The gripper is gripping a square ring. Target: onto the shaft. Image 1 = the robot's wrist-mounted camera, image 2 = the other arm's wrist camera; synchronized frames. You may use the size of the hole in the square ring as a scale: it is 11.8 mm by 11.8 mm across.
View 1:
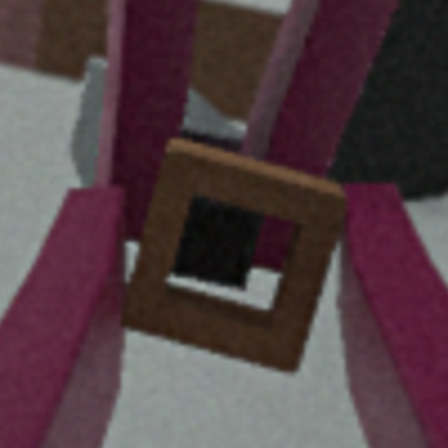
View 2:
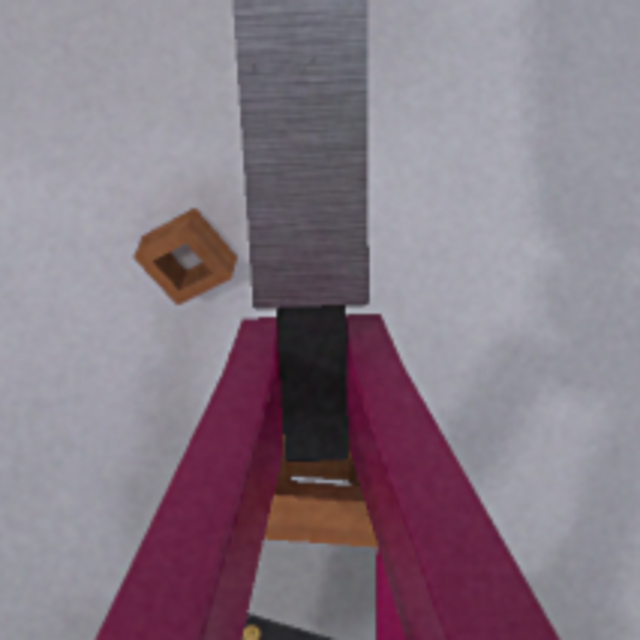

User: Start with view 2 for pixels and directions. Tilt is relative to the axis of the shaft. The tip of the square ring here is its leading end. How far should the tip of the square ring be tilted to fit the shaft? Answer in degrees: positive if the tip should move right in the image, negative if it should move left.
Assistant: -10°
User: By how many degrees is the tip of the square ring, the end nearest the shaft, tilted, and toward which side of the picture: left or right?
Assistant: 10° to the right
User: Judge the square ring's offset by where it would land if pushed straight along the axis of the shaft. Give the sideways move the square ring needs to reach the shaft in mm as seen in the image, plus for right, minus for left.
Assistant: -1.6 mm
